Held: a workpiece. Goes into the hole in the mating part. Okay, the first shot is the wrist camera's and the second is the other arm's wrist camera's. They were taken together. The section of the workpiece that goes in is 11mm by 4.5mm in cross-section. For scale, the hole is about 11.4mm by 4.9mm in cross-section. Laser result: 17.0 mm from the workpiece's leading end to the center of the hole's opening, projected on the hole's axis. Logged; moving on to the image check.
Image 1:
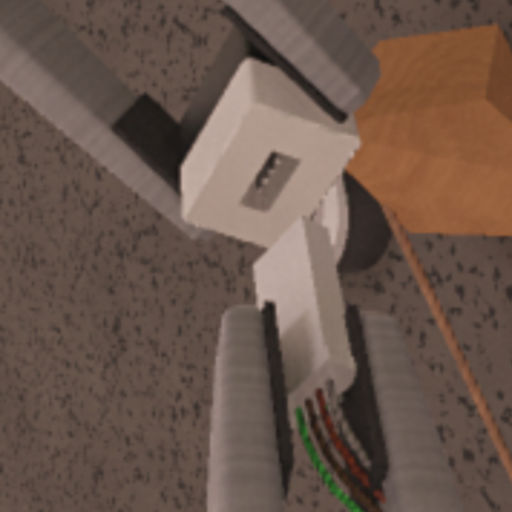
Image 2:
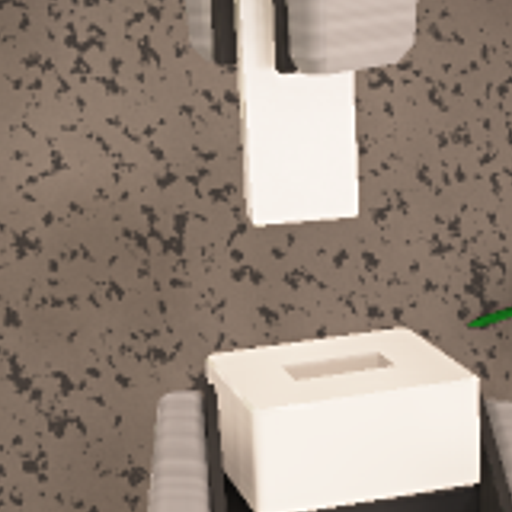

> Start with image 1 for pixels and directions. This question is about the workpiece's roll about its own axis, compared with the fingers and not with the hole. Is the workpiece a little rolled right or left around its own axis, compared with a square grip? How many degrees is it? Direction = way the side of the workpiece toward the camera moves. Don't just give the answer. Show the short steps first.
Across its tip, its midline runs from (277, 239) to (303, 252)
Square in the fingers, that would run from (273, 244) to (306, 246)
So it's rolled about 29° right
Answer: Right, 29°
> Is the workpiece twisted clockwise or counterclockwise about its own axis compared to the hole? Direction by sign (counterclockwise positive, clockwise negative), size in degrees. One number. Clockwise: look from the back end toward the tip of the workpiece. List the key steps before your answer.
Across its tip, its midline runs from (277, 239) to (303, 252)
Matched to the hole, that would run from (275, 240) to (304, 250)
So it's rolled about 10° clockwise
Answer: -10
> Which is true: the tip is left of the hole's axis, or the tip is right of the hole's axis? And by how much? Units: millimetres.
Right, 1.7 mm
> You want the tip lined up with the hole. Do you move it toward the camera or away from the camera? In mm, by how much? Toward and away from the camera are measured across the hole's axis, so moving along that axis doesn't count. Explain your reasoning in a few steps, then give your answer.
Image 1: tip at (290, 245), hole at (269, 182)
Image 2: tip at (302, 216), hole at (337, 365)
Let g be the gap along the axis, d the offset away from image 1's camera, and s the offset to the right in image 1
s ≈ 1.7 mm
In image 1 it looks 8.9 mm out along the axis: 0.65 g + 0.76 d - 0.01 s = 8.9
In image 2 it looks 15.4 mm out along the axis: 0.94 g + 0.28 d + 0.21 s = 15.4
Solving: g = 16.8 mm, d = -2.6 mm
Answer: Away, 2.6 mm
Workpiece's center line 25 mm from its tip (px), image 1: (312, 387)
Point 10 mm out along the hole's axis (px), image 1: (275, 228)
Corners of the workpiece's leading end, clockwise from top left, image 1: (301, 213), (328, 226), (279, 276), (253, 263)
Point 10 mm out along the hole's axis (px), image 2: (333, 276)
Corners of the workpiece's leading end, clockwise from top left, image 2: (246, 216), (349, 207), (359, 217), (253, 226)
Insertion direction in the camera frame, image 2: [0.07, 0.98, 0.20]
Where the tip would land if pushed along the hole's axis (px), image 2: (308, 370)
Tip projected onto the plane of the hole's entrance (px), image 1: (278, 166)
